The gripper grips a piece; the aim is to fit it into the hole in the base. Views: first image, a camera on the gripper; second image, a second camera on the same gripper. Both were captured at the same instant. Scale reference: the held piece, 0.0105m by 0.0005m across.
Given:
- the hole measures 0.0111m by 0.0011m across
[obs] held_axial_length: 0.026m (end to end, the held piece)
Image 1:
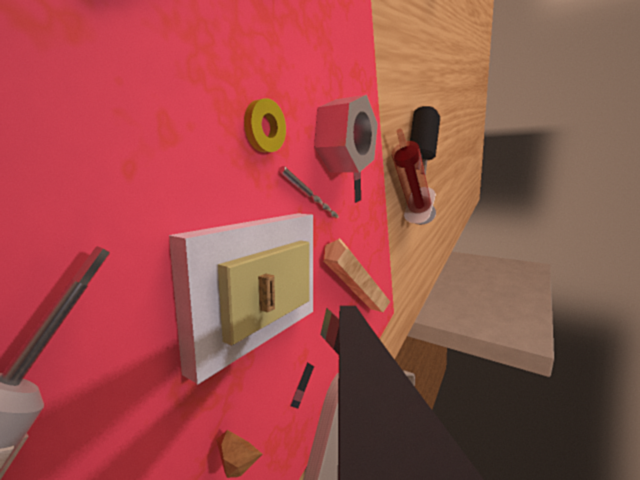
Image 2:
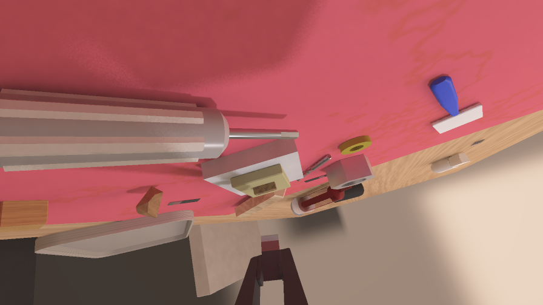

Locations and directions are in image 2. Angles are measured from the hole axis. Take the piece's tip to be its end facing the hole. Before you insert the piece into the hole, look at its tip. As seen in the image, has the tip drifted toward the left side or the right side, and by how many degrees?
The right side, 8 degrees
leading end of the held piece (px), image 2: [269, 235]
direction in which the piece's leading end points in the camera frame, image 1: [-0.43, -0.23, 0.87]

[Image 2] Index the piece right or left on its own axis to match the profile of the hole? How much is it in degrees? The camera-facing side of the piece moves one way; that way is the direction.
left, 11°

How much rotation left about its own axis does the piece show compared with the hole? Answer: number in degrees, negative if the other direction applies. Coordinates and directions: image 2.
-11

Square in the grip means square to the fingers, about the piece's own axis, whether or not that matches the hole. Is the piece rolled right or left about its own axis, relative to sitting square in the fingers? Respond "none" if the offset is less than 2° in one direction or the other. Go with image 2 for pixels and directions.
right

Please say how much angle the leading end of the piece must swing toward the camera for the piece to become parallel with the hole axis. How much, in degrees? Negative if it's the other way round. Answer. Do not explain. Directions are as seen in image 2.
30

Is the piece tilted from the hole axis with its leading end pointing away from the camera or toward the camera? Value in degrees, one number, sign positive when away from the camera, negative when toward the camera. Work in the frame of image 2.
30
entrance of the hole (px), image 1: [271, 294]
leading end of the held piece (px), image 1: [323, 321]
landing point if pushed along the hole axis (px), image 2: [259, 193]
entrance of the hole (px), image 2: [265, 192]
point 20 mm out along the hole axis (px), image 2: [273, 223]

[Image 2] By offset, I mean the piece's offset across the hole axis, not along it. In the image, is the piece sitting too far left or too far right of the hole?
Left

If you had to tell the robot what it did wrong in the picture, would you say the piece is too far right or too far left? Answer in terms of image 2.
I'd say it's too far left.
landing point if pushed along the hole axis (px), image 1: [269, 304]
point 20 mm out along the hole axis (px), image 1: [312, 305]
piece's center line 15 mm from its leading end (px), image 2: [271, 259]
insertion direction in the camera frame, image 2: [-0.25, -0.91, 0.32]
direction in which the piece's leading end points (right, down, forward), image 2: [-0.08, -0.66, 0.75]
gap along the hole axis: 26.1 mm

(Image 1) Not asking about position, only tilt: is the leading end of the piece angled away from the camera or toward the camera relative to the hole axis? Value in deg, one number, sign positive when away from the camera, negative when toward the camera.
26
